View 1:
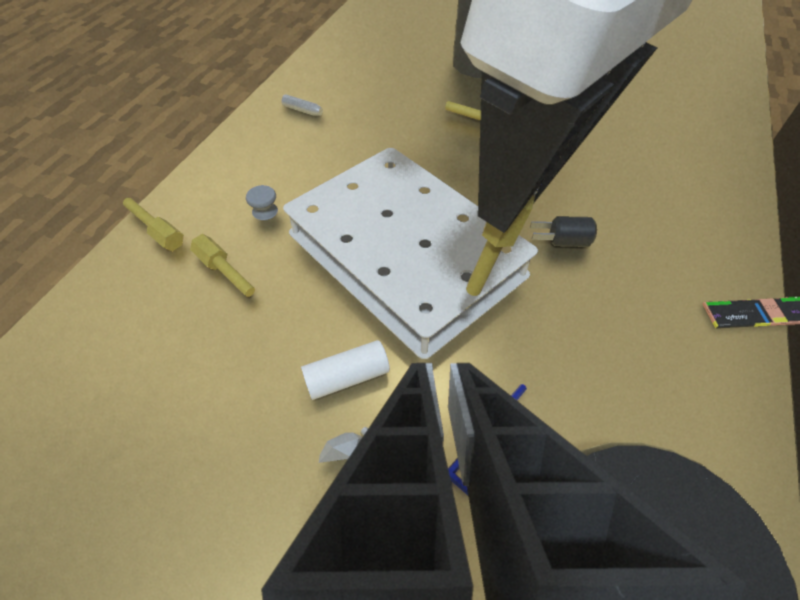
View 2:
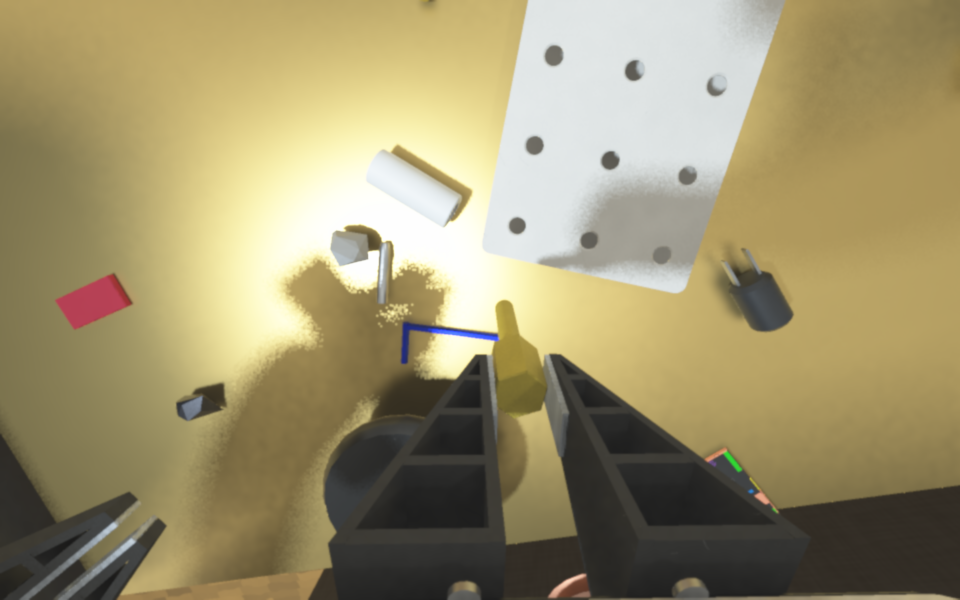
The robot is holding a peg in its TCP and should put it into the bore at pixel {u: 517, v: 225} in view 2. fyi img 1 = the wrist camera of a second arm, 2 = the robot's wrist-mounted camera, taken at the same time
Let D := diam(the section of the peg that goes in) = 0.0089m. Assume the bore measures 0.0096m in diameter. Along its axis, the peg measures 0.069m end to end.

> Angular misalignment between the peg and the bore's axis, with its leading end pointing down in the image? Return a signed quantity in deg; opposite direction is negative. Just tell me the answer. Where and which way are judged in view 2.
-7
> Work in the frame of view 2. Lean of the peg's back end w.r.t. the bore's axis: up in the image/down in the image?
down
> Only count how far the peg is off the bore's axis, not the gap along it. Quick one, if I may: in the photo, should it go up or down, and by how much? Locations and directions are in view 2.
Up, 33.2 mm
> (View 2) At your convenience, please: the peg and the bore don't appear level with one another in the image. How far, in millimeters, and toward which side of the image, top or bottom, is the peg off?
Toward the bottom, 33.2 mm
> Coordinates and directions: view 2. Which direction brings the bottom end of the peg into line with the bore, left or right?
right
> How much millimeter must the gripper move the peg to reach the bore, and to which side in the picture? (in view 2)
4.1 mm to the right
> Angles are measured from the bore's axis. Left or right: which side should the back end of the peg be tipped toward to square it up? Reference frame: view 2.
Left
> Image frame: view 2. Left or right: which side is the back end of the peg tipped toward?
Right
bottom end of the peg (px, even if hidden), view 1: (473,290)
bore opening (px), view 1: (425,306)
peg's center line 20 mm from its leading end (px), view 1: (484,267)
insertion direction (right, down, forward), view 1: [0.00, 0.60, 0.80]
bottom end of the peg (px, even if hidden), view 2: (504,307)
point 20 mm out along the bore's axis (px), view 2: (516,230)
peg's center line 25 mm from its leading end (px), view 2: (508,332)
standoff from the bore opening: 0.0481 m
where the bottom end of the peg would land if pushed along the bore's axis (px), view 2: (508,283)
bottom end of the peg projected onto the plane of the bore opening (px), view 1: (464,336)
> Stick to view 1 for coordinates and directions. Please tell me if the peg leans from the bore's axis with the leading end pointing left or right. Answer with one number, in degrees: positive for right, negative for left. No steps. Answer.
-10
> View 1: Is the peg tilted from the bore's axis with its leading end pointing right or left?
left
